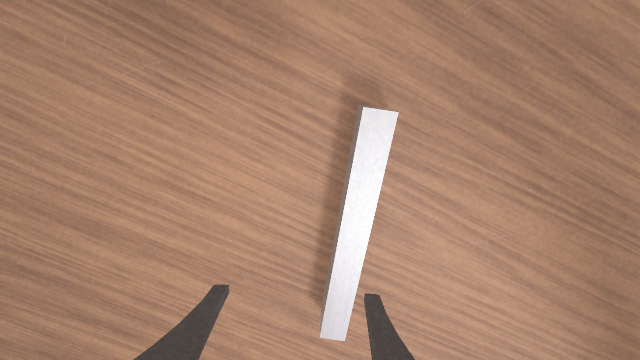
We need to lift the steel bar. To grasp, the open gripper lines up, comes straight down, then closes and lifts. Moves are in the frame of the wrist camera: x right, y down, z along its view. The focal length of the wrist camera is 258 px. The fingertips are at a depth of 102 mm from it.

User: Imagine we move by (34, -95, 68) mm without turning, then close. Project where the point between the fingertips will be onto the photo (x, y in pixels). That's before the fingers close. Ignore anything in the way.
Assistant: (356, 103)

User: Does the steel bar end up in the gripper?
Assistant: No.
